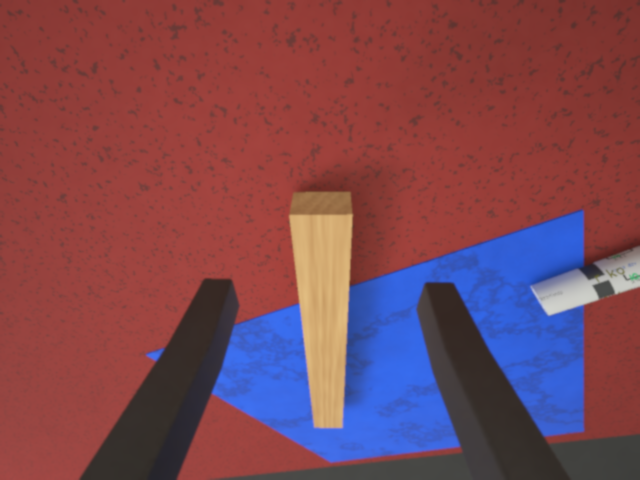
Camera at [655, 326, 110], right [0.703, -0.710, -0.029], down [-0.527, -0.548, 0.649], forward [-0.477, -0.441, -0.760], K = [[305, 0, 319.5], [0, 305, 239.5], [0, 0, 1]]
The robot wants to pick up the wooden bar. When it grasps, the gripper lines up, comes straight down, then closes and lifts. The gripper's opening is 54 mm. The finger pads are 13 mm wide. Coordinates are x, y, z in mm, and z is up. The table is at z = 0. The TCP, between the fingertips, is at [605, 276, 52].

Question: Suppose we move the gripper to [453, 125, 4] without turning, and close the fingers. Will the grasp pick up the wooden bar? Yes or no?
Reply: Yes

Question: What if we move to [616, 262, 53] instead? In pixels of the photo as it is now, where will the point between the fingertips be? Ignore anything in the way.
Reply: [386, 302]

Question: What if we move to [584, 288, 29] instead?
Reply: [262, 254]

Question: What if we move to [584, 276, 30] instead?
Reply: [288, 273]

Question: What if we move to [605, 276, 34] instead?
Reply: [327, 253]

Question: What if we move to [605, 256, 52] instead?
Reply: [369, 323]

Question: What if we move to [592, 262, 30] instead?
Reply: [329, 282]

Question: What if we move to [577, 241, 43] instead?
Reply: [338, 348]
